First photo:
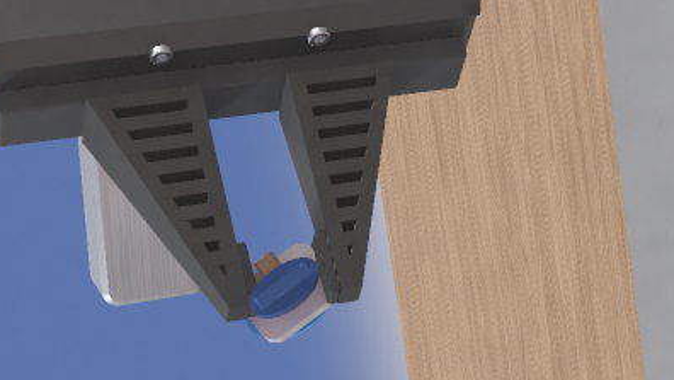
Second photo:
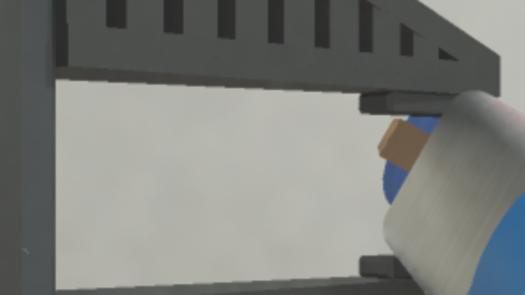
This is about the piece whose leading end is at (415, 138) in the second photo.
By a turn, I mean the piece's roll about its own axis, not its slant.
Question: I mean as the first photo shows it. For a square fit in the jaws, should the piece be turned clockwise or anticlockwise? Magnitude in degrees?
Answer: clockwise, 27°

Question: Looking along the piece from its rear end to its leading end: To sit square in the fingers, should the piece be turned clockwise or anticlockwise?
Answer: anticlockwise

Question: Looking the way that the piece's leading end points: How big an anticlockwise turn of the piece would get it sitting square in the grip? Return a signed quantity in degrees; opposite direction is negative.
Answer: 27

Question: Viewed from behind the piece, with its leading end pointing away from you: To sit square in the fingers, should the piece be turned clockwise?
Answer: no
